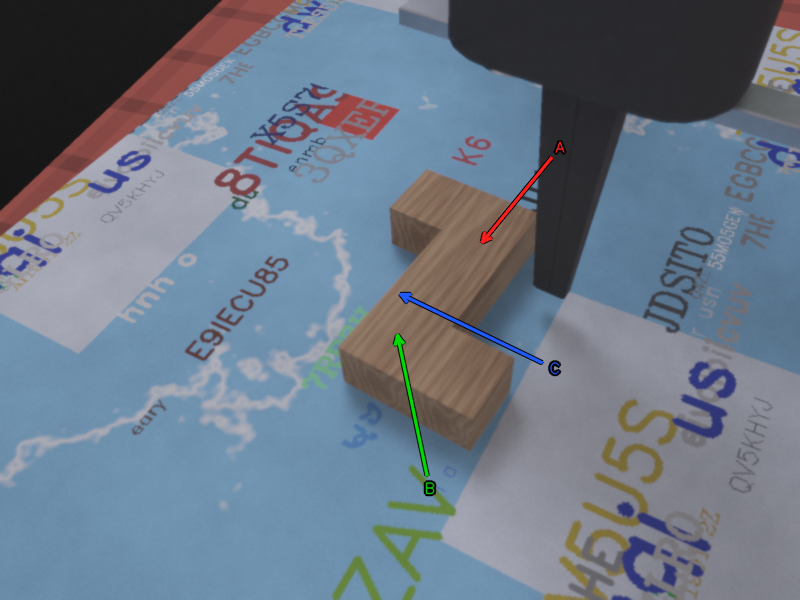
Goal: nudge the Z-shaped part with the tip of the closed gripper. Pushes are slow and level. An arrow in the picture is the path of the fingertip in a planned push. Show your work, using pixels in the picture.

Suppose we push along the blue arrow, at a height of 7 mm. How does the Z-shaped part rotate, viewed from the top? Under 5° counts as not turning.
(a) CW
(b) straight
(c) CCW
Center of mass: (445, 293)
Path: (541, 362) to (401, 294)
Looking along the push, its line passes 7 mm left of the center of mass.
Pushing on the left turns it clockwise.
Answer: a
